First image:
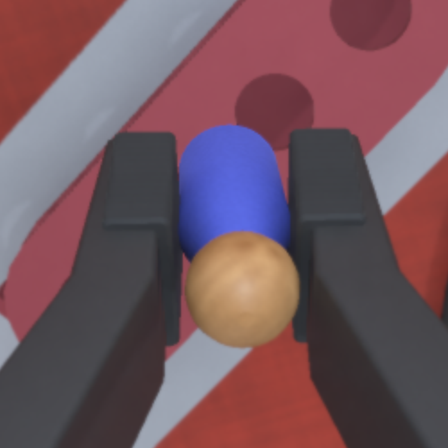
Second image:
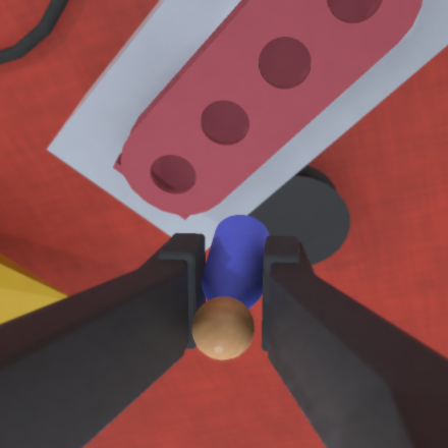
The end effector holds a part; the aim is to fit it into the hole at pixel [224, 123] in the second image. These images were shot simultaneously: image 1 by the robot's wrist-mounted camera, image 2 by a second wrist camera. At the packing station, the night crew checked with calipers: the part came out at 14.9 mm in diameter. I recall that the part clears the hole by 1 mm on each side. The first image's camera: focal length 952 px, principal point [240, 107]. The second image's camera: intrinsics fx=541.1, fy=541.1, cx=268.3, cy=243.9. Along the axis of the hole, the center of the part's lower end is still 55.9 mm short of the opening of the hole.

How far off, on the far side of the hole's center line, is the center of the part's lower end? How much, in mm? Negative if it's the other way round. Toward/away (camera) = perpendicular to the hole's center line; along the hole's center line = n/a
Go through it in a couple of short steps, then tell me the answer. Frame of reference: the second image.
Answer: The second image: leading end at [242, 237], hole at [224, 123]
The first image: leading end at [228, 169], hole at [274, 112]
Let g be the gap along the axis, d the offset away from the second image's camera, and s the offset to the right in the second image
s ≈ 10.4 mm
In the second image it looks 28.2 mm out along the axis: 0.46 g + 0.89 d - 0.05 s = 28.2
In the first image it looks 7.1 mm out along the axis: 0.25 g - 0.91 d - 0.33 s = 7.1
Solving: g = 55.4 mm, d = 3.6 mm
Final answer: 3.6
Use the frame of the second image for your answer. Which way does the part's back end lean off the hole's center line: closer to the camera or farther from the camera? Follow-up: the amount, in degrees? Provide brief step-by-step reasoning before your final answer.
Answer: If it were straight, the part would be seen about 39° from end-on
It's seen about 34° from end-on
Its back end leans 39 - 34 = 5° closer to the camera, so its leading end points farther from the camera
Final answer: closer, 5 degrees
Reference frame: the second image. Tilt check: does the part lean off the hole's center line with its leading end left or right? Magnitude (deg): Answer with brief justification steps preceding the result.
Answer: Leading end at [242, 237]
30 mm back along its center line: [226, 311]
If it were straight, that would be at [233, 320]
The difference has a component of 7.8 px left
At about 4.48 px/mm, that's 7.8 / 4.48 = 1.7 mm
Its back end leans asin(1.7 / 30) = 3° that way, so its leading end points right
Final answer: right, 3 degrees
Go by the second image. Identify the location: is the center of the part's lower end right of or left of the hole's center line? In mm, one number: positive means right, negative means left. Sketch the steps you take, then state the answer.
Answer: Leading end at [242, 237], hole at [224, 123]
Gap along the axis ≈ 55.9 mm
Pushed straight in, it lands at [253, 138]
Its miss has a component of 30.3 px right
Scale that way ≈ 2.91 px/mm
Offset = 30.3 / 2.91 = 10.4 mm
Final answer: 10.4
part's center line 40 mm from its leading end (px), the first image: [244, 309]
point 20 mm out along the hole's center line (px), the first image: [279, 138]
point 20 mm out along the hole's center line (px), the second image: [218, 152]
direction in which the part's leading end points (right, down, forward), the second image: [0.07, -0.55, 0.83]
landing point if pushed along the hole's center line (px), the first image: [227, 88]
